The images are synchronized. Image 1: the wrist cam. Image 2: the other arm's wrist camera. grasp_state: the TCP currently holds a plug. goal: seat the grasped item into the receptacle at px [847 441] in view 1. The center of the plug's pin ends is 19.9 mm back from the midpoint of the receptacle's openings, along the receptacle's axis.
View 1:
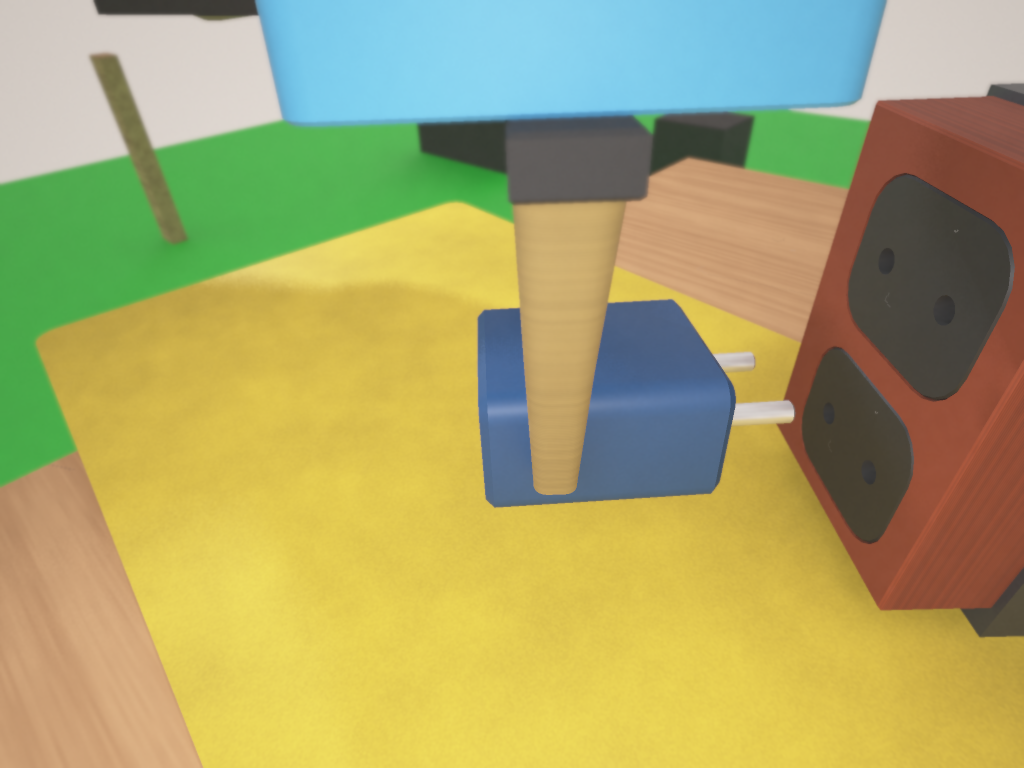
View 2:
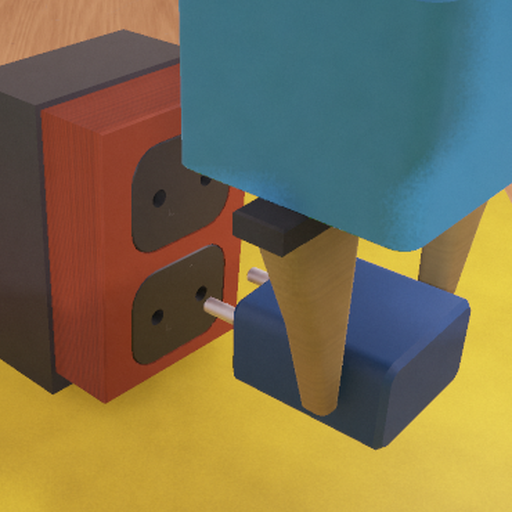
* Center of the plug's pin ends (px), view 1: (770, 384)
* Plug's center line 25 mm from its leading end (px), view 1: (651, 392)
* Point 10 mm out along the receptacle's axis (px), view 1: (801, 442)
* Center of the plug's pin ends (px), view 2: (229, 288)
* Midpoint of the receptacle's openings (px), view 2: (179, 305)
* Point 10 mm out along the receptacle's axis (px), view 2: (204, 318)
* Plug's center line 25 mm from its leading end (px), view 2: (304, 322)
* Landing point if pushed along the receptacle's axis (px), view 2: (177, 263)
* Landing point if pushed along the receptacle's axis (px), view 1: (866, 382)
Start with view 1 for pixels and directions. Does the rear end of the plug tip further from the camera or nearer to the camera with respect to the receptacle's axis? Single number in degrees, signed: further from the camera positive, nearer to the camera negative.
-2
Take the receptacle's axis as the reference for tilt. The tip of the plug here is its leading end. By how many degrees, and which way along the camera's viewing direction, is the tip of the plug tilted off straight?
2° away from the camera
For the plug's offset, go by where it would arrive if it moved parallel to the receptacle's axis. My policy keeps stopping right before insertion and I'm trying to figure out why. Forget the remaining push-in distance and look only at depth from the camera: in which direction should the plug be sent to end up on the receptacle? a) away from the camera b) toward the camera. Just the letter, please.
a
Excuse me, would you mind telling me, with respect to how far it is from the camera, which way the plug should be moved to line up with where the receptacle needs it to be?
Farther from the camera
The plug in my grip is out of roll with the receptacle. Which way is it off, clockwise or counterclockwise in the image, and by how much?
Counterclockwise, by 4°.
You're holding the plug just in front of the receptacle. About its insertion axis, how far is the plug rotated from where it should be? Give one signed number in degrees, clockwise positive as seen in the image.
-4°
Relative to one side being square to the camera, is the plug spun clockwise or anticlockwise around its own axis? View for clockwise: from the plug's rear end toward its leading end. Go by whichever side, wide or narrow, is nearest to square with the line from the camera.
Clockwise
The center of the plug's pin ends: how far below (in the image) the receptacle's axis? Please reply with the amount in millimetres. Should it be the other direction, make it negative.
-12.5
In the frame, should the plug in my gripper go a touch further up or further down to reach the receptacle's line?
down
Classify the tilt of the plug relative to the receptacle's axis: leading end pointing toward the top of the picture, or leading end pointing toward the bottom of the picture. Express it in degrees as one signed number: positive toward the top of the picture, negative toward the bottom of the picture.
+2
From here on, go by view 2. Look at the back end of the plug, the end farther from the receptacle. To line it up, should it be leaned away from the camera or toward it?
Toward it
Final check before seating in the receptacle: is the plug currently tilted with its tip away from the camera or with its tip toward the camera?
It is tilted with its tip 2° toward the camera.
